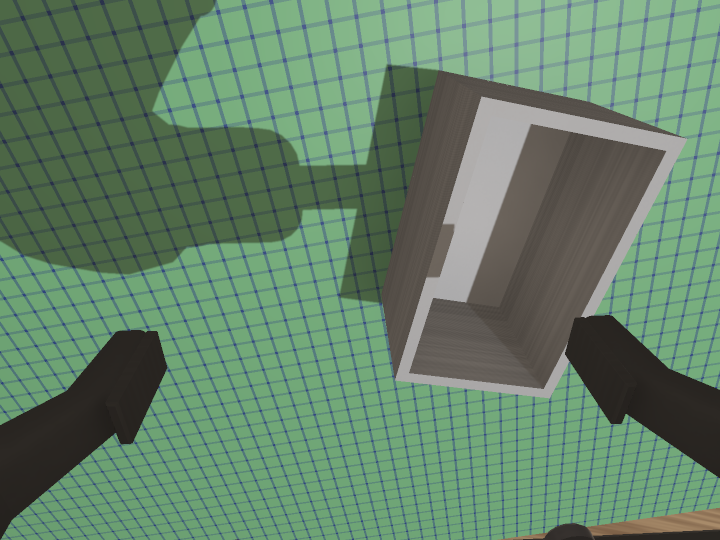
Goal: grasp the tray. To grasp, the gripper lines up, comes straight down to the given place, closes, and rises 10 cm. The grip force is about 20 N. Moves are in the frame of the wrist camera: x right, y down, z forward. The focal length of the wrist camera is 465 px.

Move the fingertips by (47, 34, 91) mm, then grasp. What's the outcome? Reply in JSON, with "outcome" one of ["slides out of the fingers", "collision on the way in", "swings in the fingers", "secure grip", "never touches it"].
{"outcome": "never touches it"}
